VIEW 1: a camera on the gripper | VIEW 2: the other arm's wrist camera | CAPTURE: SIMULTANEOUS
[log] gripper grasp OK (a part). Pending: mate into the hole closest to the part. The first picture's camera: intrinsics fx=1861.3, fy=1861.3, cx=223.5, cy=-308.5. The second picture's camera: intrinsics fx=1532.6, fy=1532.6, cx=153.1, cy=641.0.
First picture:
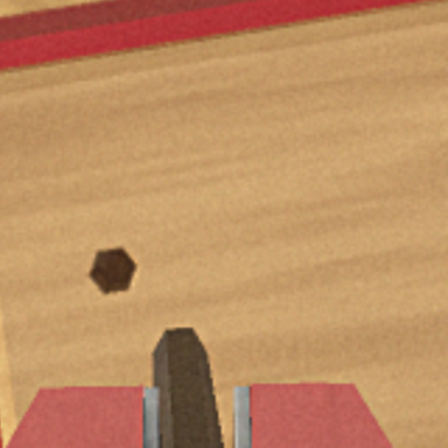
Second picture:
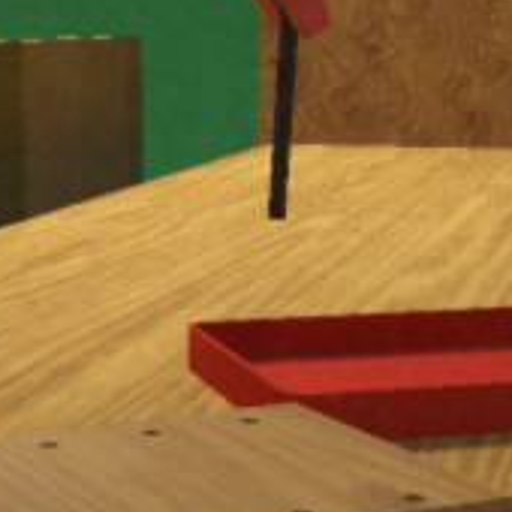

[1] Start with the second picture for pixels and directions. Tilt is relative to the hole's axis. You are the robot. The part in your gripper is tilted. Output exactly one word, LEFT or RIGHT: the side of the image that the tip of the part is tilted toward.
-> LEFT
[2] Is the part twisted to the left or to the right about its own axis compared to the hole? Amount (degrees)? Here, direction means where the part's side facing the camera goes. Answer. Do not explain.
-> 8 degrees left
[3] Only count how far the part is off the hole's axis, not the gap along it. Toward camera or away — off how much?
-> 4.4 mm toward the camera.
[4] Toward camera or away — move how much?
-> 4.4 mm away from the camera.
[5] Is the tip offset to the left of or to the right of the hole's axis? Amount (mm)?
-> 4.3 mm right
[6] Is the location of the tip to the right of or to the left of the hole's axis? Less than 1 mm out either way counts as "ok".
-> Right
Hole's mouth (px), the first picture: [114, 271]
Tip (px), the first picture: [179, 352]
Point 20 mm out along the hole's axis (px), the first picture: [102, 325]
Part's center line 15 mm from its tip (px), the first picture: [185, 409]
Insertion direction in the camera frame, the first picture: [-0.02, 0.12, 0.99]
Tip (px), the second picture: [276, 219]
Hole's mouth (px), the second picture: [249, 420]
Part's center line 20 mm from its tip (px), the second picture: [284, 105]
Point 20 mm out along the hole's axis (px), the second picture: [251, 319]
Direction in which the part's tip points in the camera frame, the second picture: [-0.04, 0.92, 0.39]
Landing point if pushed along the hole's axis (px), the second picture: [271, 426]
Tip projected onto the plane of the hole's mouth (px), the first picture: [182, 239]
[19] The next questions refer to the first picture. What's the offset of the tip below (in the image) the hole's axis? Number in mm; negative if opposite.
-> -2.5
